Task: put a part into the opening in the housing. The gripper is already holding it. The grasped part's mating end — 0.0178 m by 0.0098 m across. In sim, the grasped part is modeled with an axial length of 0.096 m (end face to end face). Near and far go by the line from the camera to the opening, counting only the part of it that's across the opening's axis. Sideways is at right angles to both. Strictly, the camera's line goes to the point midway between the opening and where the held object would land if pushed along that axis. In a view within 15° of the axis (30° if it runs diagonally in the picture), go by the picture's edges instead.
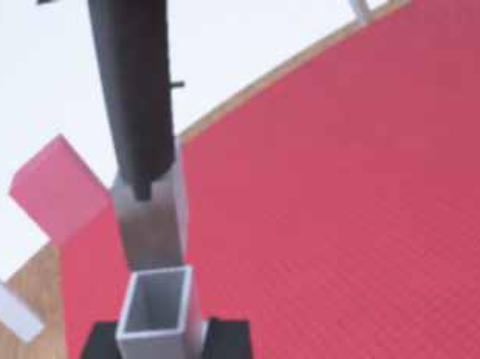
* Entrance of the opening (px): [155, 299]
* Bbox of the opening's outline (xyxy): [122, 269, 186, 334]
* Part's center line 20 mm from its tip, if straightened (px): [141, 144]
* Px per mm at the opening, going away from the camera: 3.1
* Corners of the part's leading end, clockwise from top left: [141, 223], [188, 218], [183, 267], [130, 273]
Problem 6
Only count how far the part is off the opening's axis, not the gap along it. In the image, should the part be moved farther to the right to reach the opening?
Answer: No
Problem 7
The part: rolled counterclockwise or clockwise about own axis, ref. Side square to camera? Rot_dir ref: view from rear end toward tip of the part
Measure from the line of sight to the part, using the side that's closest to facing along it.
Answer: Clockwise
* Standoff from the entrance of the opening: 10 mm
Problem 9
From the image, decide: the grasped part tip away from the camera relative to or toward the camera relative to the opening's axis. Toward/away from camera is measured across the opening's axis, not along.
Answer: Away
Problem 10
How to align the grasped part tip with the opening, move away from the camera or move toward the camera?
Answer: Toward
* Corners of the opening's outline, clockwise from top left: [137, 274], [186, 269], [177, 328], [122, 334]
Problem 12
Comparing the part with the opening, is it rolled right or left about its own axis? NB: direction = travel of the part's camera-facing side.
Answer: Right
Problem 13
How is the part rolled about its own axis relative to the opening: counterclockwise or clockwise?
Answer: Counterclockwise
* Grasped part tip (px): [160, 243]
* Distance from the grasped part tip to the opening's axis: 4 mm
